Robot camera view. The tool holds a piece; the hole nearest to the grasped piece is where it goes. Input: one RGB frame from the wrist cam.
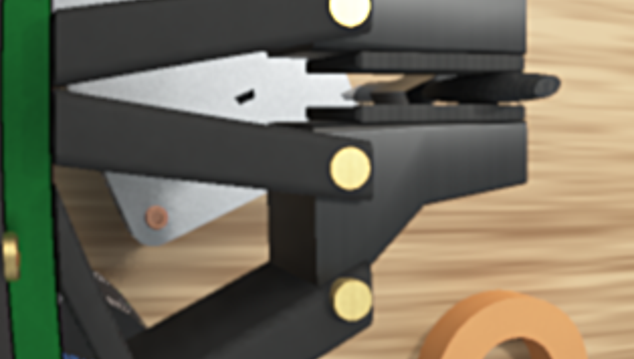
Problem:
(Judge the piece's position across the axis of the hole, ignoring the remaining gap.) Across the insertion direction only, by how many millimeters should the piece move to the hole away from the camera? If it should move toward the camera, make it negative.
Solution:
-11 mm

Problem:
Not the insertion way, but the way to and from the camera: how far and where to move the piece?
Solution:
11 mm closer to the camera
